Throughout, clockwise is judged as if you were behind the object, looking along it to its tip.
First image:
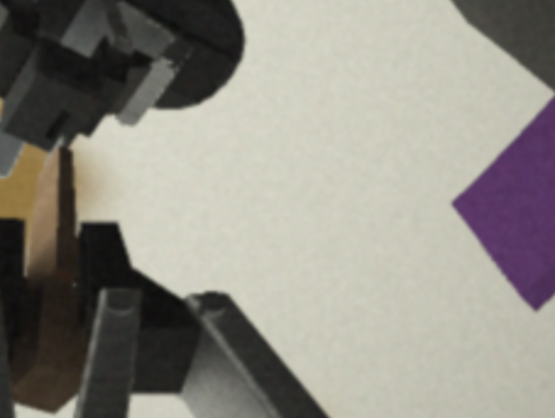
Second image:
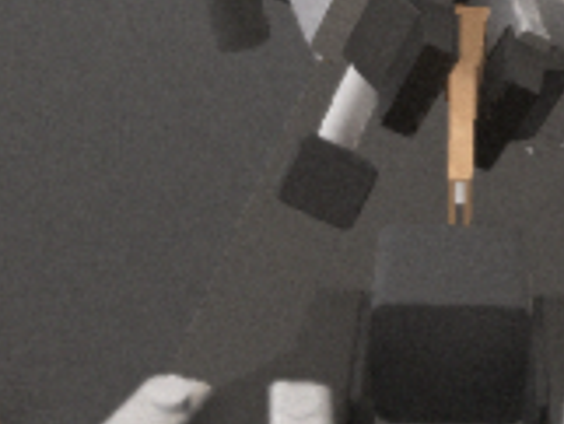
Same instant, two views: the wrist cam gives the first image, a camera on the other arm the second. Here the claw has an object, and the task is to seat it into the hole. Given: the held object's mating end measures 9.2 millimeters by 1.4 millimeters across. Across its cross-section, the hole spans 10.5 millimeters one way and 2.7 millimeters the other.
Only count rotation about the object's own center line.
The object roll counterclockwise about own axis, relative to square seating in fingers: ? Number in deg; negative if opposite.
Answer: -26.0

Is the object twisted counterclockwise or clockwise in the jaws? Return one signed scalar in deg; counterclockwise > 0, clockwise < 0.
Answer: -26.0
